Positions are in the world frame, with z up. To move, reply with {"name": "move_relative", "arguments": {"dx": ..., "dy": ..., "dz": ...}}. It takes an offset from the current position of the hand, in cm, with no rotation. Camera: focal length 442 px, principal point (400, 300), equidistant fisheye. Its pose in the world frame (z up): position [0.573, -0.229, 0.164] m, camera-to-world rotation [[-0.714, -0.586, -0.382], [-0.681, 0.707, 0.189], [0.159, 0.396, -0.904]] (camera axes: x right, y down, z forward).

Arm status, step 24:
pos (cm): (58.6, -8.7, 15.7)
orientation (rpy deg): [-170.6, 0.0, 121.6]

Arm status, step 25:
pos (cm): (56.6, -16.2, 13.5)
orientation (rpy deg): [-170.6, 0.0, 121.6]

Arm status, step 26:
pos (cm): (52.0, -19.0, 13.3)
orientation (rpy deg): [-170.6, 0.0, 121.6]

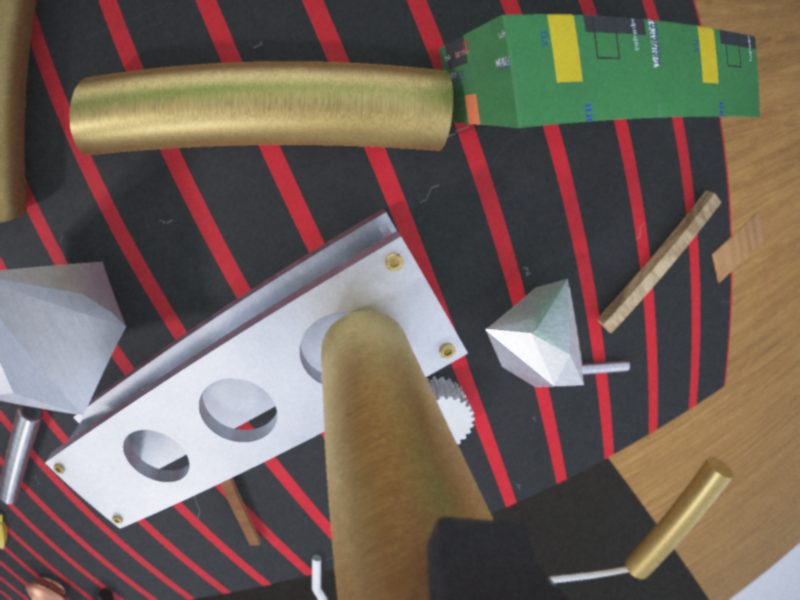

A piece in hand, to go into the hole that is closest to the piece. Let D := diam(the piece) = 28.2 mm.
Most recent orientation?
[-170.6, 0.0, 121.6]
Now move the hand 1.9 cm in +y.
{"name": "move_relative", "arguments": {"dx": 0.0, "dy": 1.9, "dz": 0.0}}
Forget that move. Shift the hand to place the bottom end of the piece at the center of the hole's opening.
{"name": "move_relative", "arguments": {"dx": 0.5, "dy": 0.5, "dz": -0.1}}
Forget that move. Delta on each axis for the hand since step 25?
(-4.6, -2.8, -0.2)
